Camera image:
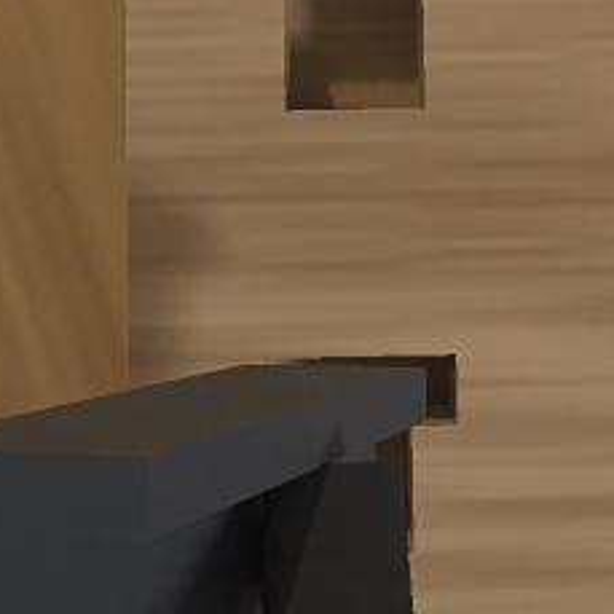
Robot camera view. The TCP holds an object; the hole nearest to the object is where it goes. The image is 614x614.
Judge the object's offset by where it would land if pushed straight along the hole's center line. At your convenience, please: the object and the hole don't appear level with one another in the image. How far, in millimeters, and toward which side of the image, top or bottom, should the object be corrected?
Toward the bottom, 3 mm

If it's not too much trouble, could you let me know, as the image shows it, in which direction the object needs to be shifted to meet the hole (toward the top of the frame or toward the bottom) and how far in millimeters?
Toward the bottom of the frame, 3 mm

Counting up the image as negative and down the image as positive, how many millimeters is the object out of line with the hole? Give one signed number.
-3 mm

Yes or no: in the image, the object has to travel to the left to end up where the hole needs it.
No

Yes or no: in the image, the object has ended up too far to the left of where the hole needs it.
Yes

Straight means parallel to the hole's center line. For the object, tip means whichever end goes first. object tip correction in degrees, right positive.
-16.8

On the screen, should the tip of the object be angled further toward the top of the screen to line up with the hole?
Yes
